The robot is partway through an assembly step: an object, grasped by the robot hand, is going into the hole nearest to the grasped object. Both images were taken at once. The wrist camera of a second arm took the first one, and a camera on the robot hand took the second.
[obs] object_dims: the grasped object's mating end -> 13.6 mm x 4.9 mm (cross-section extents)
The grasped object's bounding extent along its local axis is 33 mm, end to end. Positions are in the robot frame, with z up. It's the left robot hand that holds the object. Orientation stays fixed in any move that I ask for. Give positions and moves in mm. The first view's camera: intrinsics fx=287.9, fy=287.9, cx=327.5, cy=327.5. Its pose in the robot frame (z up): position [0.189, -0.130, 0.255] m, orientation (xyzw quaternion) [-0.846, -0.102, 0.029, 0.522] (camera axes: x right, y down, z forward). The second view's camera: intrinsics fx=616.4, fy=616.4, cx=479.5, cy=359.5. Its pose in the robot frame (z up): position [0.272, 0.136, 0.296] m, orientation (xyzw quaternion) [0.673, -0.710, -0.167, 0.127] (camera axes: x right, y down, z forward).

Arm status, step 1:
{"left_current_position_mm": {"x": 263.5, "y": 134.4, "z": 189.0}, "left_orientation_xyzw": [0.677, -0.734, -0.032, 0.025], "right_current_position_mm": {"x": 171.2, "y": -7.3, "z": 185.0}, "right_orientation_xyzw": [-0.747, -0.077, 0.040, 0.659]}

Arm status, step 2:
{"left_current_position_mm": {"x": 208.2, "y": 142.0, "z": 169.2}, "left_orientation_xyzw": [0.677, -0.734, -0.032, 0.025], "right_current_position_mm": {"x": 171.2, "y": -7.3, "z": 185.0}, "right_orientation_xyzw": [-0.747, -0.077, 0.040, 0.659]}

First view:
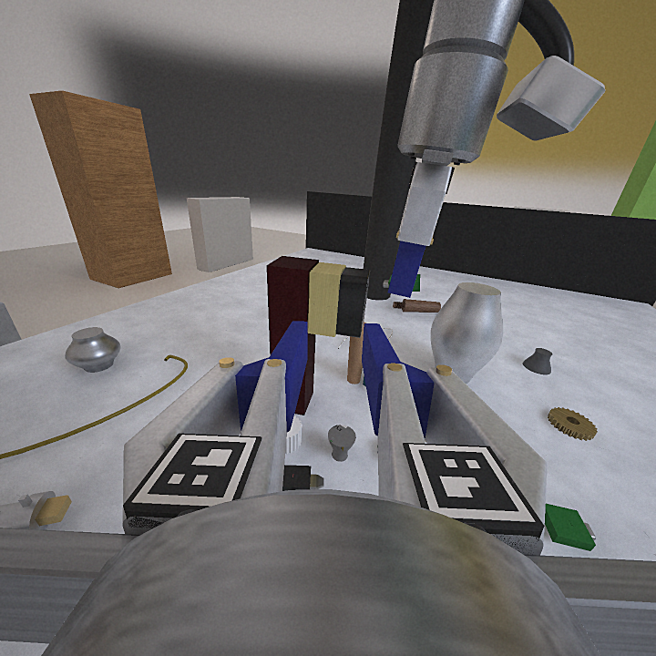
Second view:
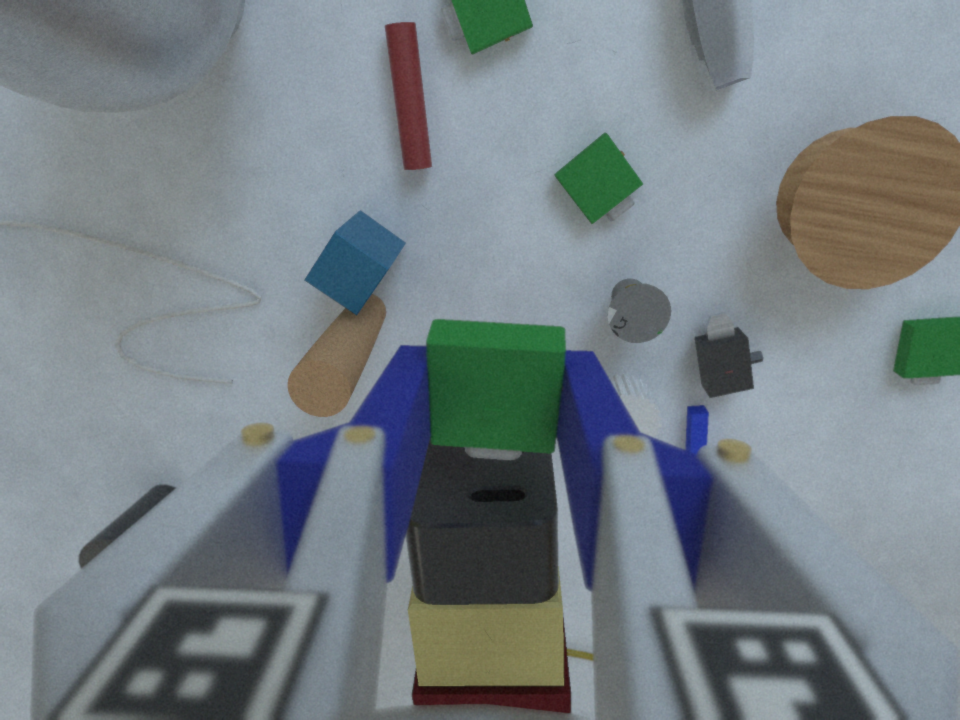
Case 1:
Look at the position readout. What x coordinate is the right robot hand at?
171.2 mm
